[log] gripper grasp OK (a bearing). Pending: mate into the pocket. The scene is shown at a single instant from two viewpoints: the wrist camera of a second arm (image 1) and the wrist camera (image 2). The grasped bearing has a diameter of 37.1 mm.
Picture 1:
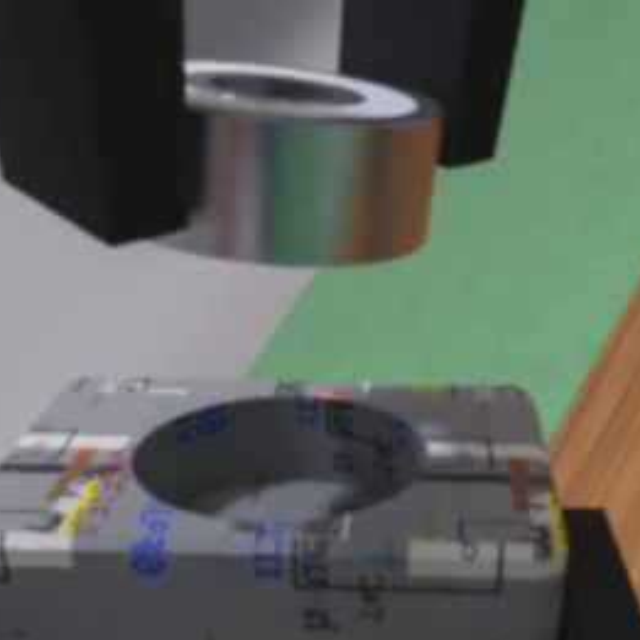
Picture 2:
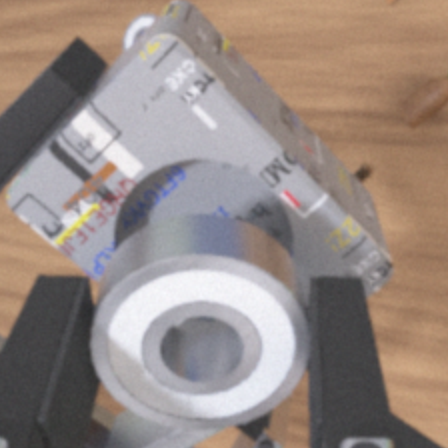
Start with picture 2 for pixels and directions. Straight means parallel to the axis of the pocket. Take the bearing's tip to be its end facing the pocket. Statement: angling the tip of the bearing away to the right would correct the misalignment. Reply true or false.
true

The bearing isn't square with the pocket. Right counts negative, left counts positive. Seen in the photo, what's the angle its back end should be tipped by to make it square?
3.9°

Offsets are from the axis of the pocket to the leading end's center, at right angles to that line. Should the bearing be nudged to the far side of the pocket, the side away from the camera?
Yes

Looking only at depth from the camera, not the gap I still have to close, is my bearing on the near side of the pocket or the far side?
It's on the near side.

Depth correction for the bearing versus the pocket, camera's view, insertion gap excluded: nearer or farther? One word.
farther

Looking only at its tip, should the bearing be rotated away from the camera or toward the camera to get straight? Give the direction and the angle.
Away from the camera, 4.5°

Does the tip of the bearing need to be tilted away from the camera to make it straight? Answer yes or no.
yes

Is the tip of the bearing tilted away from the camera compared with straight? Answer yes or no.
no

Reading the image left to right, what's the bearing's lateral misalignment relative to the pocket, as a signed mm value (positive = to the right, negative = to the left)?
+1.1 mm

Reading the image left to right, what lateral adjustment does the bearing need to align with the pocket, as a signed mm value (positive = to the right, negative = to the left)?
-1.1 mm
